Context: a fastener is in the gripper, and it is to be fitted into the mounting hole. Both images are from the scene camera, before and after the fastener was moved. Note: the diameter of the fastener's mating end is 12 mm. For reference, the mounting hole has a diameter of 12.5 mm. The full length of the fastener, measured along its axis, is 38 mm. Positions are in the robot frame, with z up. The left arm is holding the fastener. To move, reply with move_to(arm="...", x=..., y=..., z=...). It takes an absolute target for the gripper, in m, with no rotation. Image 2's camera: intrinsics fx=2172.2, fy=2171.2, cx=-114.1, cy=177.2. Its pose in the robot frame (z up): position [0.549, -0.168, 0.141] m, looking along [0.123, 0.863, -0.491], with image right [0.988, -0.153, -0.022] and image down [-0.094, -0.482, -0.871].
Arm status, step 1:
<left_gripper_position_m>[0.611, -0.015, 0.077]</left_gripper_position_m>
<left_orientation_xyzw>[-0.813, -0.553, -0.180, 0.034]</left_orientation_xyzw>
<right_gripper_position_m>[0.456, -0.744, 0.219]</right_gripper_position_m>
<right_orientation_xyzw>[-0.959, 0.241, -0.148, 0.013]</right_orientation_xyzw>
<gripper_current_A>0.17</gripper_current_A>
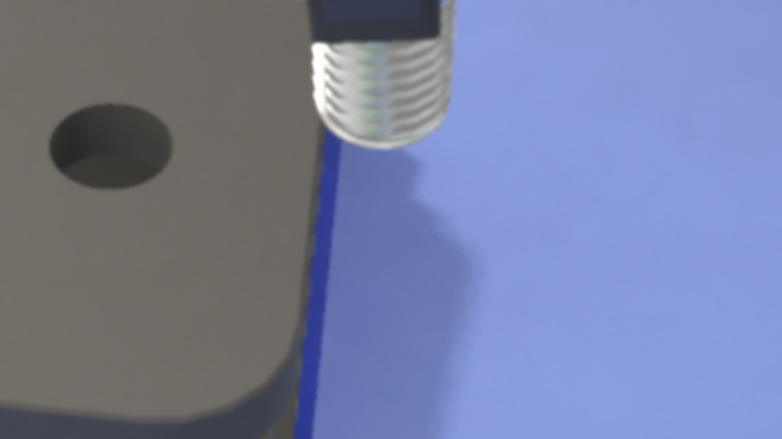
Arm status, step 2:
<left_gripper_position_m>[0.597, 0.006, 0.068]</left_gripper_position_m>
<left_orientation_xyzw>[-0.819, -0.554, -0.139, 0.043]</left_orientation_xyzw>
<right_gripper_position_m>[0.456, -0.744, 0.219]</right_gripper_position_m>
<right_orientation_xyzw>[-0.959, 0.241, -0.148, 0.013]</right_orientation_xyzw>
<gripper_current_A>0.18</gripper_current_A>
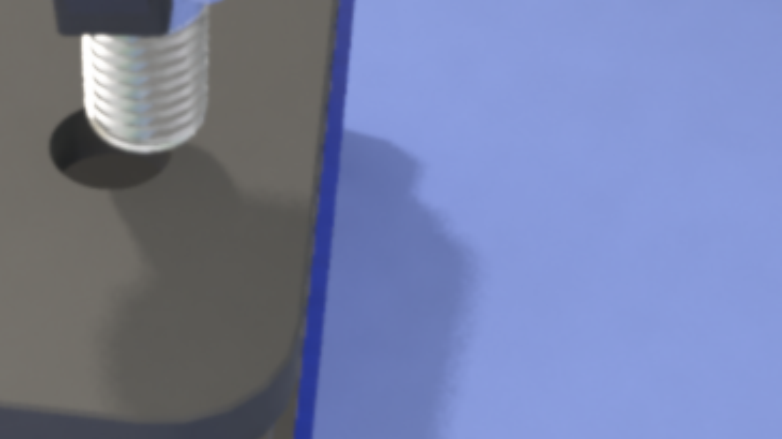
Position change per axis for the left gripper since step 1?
[-0.014, 0.021, -0.009]
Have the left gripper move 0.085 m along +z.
move_to(arm="left", x=0.597, y=0.006, z=0.153)
